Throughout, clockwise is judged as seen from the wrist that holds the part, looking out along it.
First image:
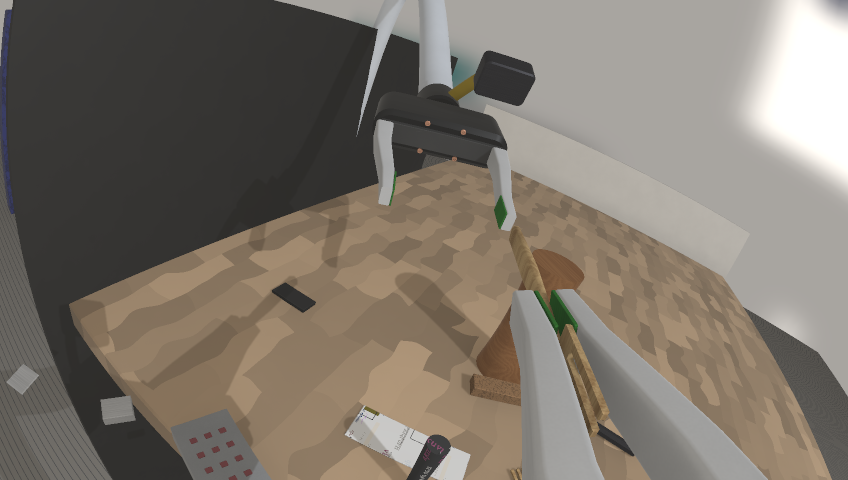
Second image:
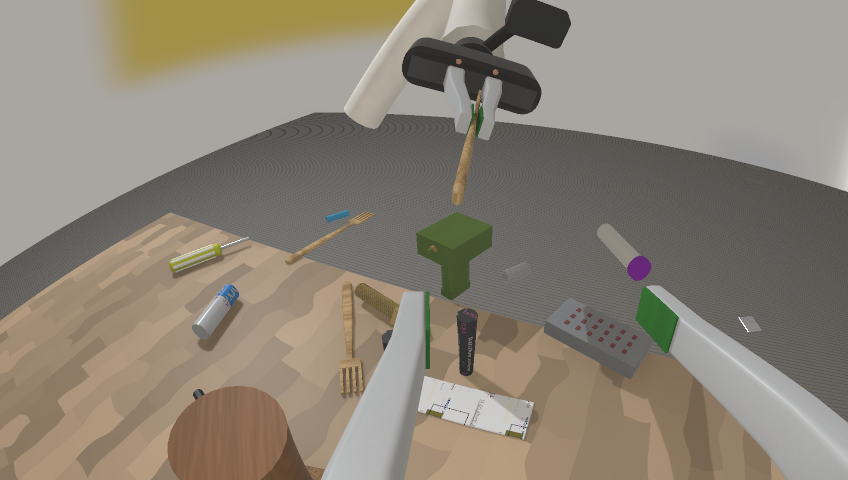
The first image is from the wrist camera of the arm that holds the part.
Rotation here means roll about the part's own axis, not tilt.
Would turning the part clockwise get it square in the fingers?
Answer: no
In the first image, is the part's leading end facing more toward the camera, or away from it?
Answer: away
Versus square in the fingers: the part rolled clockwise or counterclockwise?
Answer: clockwise
